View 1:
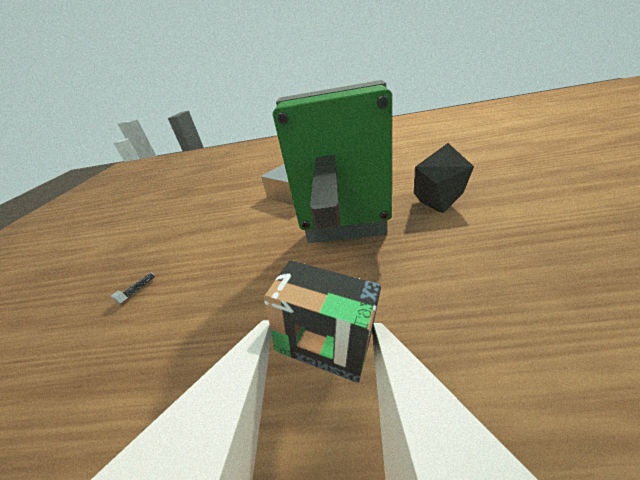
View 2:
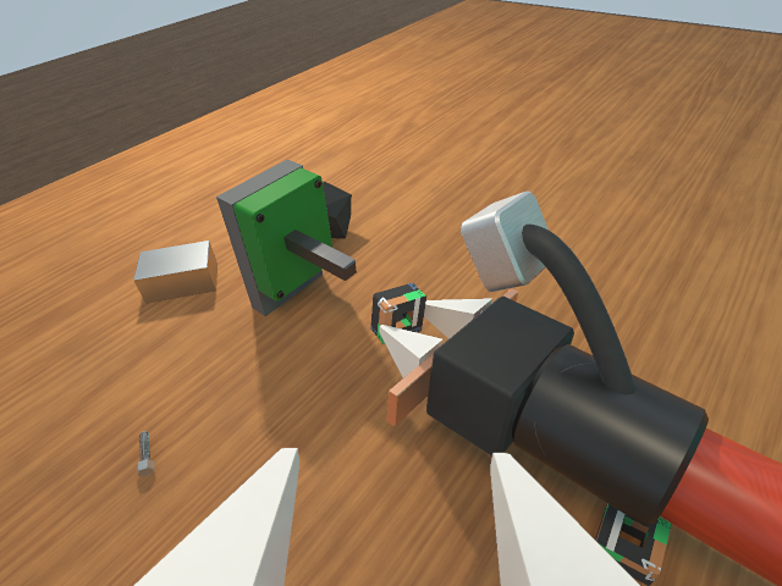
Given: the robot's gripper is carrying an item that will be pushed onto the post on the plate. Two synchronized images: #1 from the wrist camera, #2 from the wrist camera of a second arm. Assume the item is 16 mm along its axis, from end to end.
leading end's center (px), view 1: (331, 302)
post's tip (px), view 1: (325, 217)
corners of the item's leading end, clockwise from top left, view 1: (288, 258), (382, 284), (369, 341), (294, 315)
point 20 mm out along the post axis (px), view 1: (325, 246)
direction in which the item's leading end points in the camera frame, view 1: [0.36, -0.58, 0.73]
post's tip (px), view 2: (351, 270)
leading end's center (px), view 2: (391, 306)
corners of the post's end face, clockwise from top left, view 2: (345, 269), (355, 262), (356, 272), (347, 279)
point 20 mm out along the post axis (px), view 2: (373, 282)
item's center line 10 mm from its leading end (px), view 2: (399, 314)
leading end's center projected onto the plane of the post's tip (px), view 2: (353, 285)
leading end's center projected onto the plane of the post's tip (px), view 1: (330, 242)

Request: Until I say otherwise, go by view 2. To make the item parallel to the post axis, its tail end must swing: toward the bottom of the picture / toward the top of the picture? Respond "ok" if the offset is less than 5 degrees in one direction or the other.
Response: up

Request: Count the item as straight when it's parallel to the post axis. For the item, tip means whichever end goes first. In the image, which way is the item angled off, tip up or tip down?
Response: Tip up

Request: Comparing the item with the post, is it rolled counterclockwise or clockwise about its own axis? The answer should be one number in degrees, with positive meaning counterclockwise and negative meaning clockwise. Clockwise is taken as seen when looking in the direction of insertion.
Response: -9

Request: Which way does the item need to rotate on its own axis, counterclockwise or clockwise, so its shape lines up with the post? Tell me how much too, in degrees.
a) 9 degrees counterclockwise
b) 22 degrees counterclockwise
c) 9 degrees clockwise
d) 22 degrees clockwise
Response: a

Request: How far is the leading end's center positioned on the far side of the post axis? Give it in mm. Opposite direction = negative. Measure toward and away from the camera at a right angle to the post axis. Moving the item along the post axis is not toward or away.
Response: +10.5

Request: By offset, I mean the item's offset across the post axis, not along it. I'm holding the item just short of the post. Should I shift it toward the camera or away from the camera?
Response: I should shift it toward the camera.

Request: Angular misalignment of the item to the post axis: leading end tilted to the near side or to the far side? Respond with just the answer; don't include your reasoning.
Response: far side

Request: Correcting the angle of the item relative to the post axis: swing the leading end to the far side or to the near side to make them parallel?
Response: near side

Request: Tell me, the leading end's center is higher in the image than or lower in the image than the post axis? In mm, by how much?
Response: 8.1 mm lower

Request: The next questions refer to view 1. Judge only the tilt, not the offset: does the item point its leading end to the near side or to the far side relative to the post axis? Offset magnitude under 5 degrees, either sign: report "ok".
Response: ok
